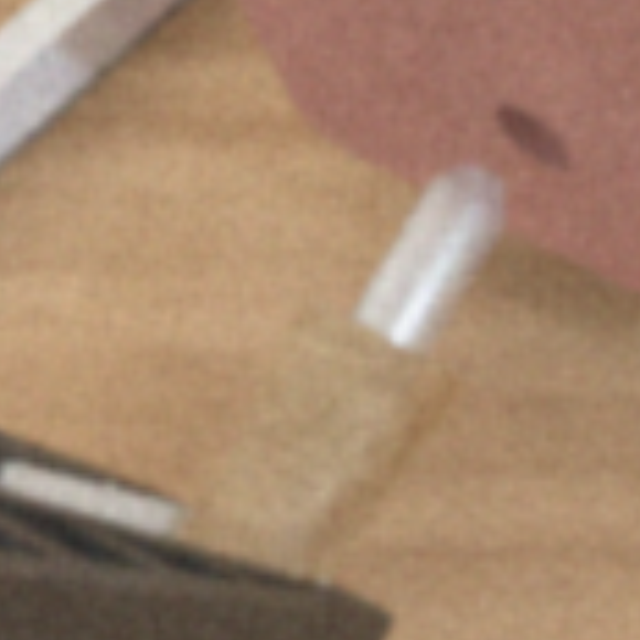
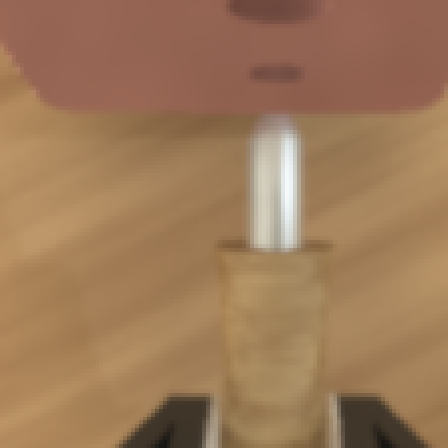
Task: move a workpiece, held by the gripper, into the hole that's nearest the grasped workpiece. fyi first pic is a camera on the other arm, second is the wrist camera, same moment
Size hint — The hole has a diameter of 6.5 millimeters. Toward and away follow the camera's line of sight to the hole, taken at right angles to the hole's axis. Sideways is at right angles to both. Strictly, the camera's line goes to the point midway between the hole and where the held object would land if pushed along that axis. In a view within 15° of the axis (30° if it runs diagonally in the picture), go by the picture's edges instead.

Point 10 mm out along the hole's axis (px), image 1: (447, 240)
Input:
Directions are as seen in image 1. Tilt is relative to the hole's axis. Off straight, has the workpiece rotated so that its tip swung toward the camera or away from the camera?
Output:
Toward the camera
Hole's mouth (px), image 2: (277, 73)
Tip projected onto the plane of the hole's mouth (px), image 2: (276, 69)
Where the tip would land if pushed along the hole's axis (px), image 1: (526, 124)
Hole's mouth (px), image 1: (533, 137)
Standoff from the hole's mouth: 4.7 mm
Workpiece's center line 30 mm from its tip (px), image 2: (274, 401)
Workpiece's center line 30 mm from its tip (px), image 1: (261, 552)
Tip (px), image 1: (485, 173)
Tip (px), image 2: (276, 114)
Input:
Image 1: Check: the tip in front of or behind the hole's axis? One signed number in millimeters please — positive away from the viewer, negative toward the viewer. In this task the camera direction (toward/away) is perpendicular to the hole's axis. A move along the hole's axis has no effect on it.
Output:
-1.1
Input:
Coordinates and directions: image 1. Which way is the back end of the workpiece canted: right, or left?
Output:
It's canted right.
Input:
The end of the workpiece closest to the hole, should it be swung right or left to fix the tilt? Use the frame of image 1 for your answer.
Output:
It should be swung right.
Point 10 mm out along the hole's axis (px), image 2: (277, 167)
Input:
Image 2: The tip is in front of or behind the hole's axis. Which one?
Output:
In front
